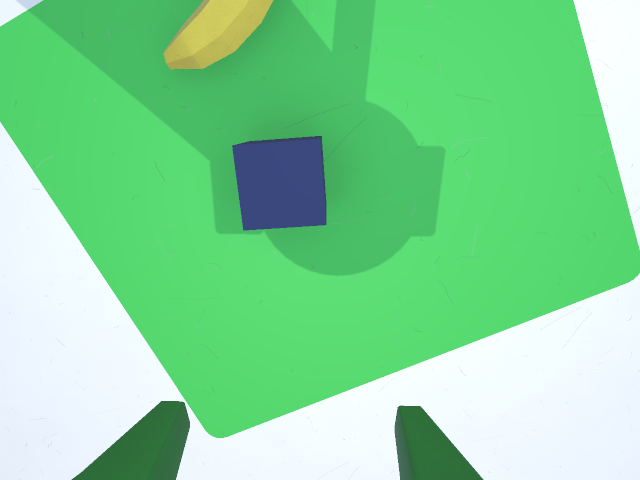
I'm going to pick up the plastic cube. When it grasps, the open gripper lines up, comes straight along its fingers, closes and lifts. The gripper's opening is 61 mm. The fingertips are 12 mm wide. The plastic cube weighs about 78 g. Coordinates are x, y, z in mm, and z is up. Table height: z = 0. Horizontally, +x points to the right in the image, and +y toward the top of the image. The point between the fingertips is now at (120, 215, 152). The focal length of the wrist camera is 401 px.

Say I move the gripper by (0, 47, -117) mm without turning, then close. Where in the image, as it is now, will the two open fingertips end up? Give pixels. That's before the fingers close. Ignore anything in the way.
(253, 187) and (366, 189)

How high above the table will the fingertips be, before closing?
35 mm

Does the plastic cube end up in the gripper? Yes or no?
No

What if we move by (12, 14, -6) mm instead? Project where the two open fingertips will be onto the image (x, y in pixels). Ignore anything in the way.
(228, 359) and (435, 363)

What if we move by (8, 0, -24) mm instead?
(232, 364) and (406, 368)

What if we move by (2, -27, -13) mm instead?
(212, 450) and (390, 454)

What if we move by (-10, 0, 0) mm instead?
(153, 412) and (360, 416)
